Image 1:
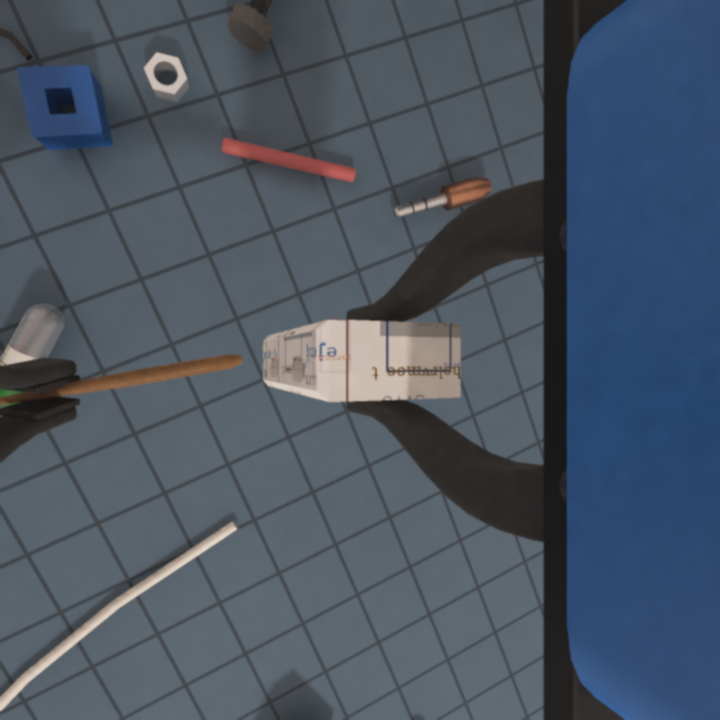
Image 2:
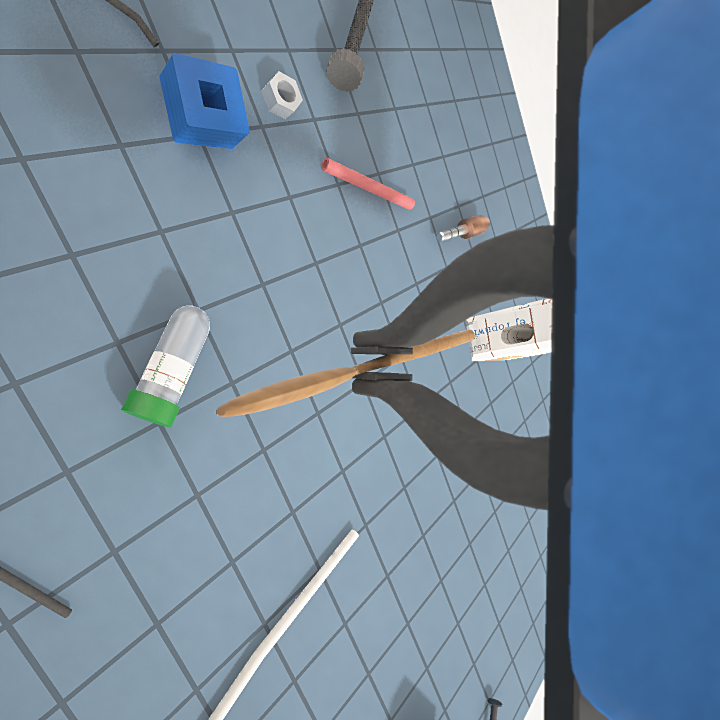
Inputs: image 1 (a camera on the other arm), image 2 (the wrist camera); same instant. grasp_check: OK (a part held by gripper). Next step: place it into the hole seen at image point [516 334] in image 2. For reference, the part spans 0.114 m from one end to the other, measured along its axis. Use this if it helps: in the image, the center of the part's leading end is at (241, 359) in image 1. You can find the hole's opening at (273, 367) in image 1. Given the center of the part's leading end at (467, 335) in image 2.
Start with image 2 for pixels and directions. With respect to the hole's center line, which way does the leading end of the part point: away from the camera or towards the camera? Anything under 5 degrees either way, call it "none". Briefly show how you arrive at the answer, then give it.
Leading end at (467, 335)
50 mm back along its center line: (392, 358)
If it were straight, that would be at (395, 330)
The difference has a component of 1.7 px away from the camera
At about 2.51 px/mm, that's 1.7 / 2.51 = 0.7 mm
Its rear end leans asin(0.7 / 50) = 1° that way, so its leading end points towards the camera
Answer: none
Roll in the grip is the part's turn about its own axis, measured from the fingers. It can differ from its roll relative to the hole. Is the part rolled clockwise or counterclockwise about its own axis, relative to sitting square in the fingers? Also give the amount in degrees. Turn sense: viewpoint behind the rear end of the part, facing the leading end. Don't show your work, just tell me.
Counterclockwise, 13 degrees
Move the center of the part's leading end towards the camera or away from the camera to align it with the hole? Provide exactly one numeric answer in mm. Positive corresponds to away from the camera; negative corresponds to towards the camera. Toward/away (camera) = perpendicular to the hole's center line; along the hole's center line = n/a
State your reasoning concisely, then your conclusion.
Image 2: leading end at (467, 335), hole at (516, 334)
Image 1: leading end at (241, 359), hole at (273, 367)
Let g be the gap along the axis, d the offset away from image 2's camera, and s the offset downward in image 2
s ≈ 2.2 mm
In image 2 it looks 18.8 mm out along the axis: 0.36 g + 0.93 d - 0.02 s = 18.8
In image 1 it looks 11.2 mm out along the axis: 0.98 g + 0.19 d + 0.06 s = 11.2
Solving: g = 8.0 mm, d = 17.2 mm
Answer: -17.2
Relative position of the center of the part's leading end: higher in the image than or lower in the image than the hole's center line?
Lower
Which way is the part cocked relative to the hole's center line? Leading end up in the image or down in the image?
Up
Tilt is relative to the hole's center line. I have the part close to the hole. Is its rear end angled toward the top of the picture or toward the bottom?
Bottom
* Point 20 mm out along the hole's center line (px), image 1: (209, 367)
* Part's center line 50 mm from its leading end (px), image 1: (82, 386)
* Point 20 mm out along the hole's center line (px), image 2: (495, 332)
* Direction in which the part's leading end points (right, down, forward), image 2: [0.66, -0.19, 0.72]
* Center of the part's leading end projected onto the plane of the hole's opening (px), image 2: (476, 336)
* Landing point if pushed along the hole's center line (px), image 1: (264, 359)
